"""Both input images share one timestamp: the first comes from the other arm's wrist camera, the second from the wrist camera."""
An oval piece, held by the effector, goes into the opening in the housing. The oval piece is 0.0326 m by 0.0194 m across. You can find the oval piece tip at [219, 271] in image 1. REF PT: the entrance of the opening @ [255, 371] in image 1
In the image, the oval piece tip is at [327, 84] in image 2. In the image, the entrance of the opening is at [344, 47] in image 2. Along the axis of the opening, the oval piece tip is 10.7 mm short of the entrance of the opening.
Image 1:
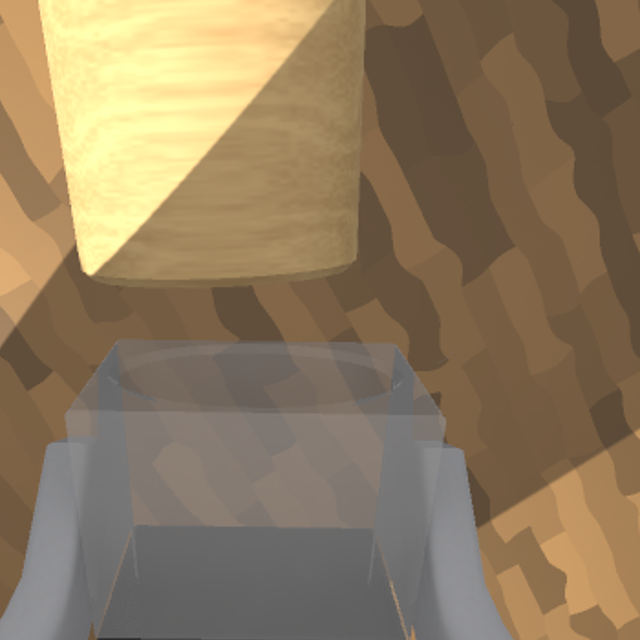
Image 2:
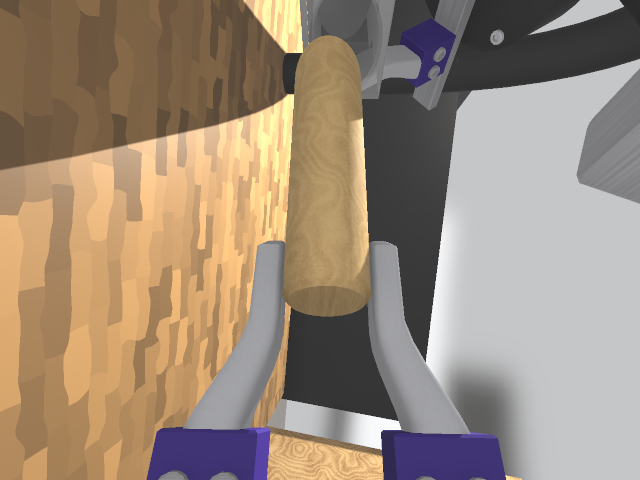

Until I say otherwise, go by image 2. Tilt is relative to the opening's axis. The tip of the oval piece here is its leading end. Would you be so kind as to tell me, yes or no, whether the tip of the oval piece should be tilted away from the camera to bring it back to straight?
Yes
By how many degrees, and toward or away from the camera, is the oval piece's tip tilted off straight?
3 degrees, toward the camera.
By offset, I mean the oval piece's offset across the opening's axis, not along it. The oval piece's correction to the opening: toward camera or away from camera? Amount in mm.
Toward camera, 4.3 mm.
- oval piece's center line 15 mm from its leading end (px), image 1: [211, 131]
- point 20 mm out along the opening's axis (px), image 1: [258, 192]
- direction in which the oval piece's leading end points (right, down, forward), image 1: [0.04, 0.90, 0.44]
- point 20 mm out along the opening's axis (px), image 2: [346, 94]
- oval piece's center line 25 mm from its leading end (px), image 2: [327, 153]
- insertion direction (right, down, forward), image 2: [0.02, -0.90, 0.44]
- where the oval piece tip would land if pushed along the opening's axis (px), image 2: [328, 61]
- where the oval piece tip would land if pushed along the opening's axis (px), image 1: [220, 357]
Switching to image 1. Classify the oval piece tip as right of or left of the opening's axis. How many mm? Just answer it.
left, 4.3 mm
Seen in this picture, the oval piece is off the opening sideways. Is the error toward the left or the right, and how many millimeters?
Toward the left, 4.3 mm
